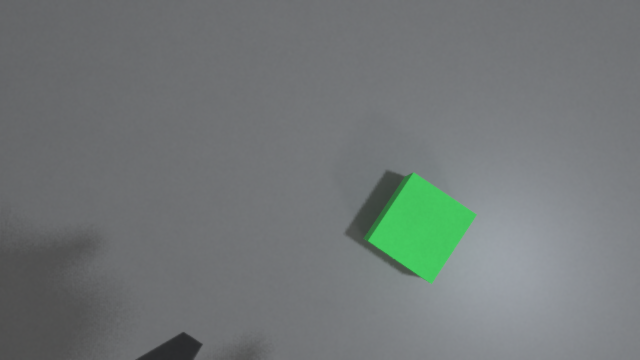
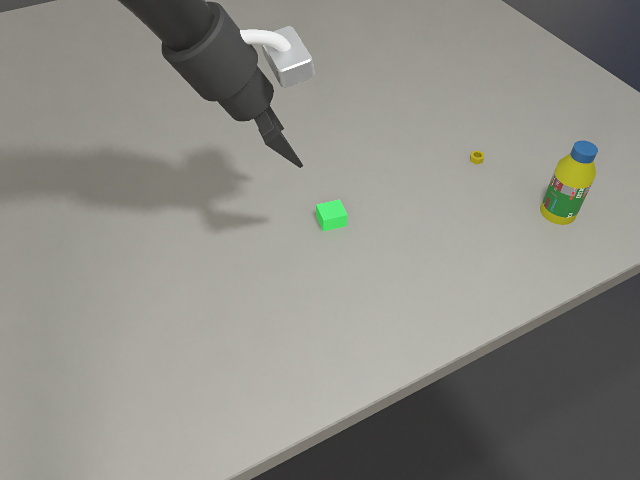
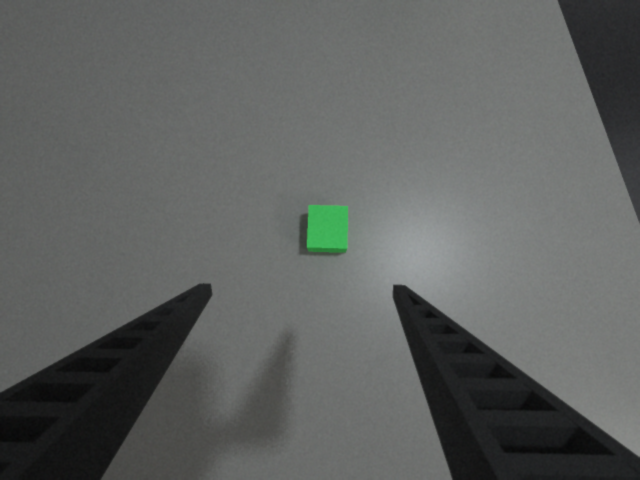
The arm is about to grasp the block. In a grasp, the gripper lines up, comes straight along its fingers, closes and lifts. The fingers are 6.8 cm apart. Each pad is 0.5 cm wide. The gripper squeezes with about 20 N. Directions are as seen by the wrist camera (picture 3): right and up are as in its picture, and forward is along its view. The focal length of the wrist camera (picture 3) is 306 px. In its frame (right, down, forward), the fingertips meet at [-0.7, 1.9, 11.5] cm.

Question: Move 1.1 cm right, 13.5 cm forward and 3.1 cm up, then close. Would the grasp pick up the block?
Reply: Yes.
